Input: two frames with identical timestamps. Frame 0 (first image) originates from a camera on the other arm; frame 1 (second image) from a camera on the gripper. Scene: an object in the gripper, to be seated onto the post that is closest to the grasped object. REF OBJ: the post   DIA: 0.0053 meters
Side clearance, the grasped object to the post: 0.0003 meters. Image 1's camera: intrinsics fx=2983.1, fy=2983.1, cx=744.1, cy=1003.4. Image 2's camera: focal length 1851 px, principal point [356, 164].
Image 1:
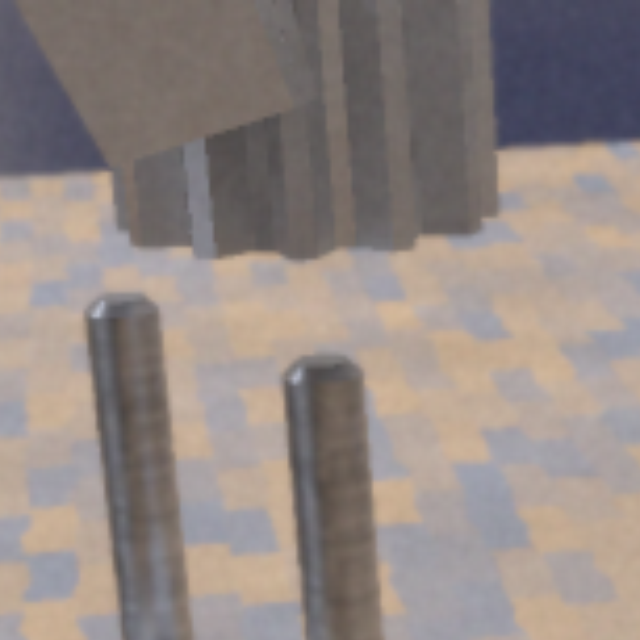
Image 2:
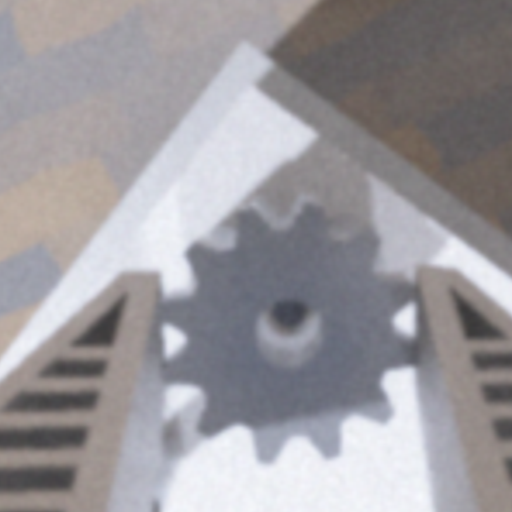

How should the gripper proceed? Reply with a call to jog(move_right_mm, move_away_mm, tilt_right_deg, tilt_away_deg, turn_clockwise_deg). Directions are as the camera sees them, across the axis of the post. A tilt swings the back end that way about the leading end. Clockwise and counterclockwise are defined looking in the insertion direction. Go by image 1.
jog(0.0, 0.0, 0, 0, 0)
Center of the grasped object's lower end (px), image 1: [309, 221]
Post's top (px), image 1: [321, 359]
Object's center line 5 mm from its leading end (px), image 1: [303, 139]
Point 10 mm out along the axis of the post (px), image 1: [308, 201]
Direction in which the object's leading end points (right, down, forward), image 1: [0.02, 0.90, 0.43]
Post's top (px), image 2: [289, 312]
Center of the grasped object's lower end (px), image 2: [289, 319]
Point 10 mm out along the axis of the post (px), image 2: [289, 320]
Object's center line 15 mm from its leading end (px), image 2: [289, 332]
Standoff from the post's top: 8.7 mm
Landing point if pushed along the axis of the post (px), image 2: [289, 312]
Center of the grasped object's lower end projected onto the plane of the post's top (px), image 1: [321, 359]
